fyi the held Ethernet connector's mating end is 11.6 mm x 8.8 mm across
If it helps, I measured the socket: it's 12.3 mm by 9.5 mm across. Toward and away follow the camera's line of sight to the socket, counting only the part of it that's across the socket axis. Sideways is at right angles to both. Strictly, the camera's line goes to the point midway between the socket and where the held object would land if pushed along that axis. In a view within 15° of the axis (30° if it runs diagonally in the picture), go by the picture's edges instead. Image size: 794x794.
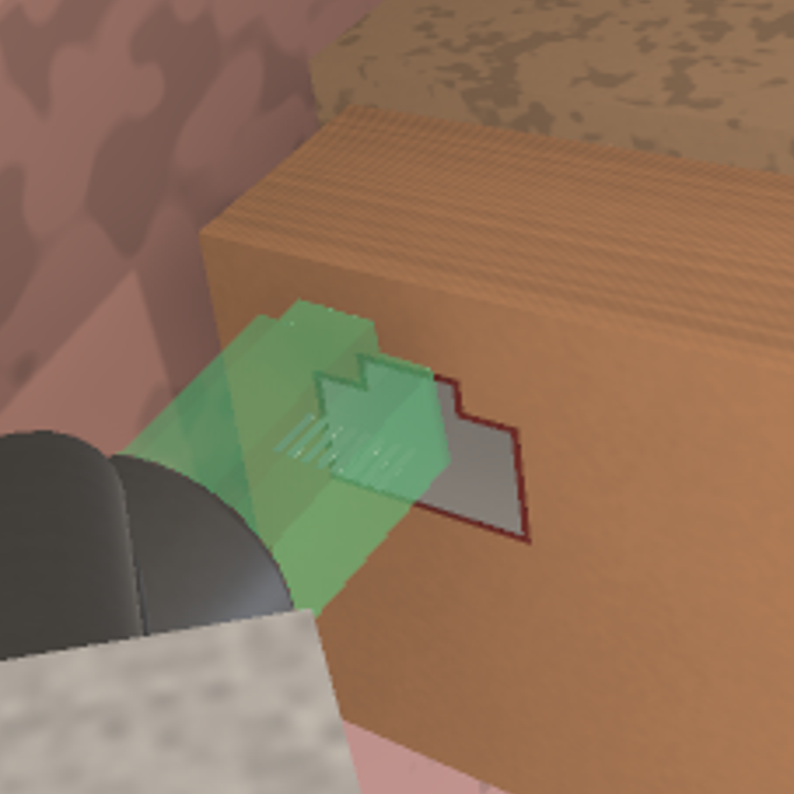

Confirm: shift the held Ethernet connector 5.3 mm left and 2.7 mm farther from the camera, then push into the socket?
Not yet. That move goes the wrong way. Swing the held Ethernet connector's tail end 6 deg closer to the camera, pivoting on its tip. Shift the held Ethernet connector 5.3 mm right and 2.7 mm farther from the camera. Then slide it straight in.
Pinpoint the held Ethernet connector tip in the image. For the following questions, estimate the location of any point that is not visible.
(355, 382)
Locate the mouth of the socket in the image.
(419, 454)
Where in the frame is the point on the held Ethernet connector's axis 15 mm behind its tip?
(193, 555)
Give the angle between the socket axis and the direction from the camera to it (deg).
50 deg
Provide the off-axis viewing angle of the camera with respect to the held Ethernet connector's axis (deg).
56 deg
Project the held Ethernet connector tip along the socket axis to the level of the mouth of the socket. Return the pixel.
(370, 368)
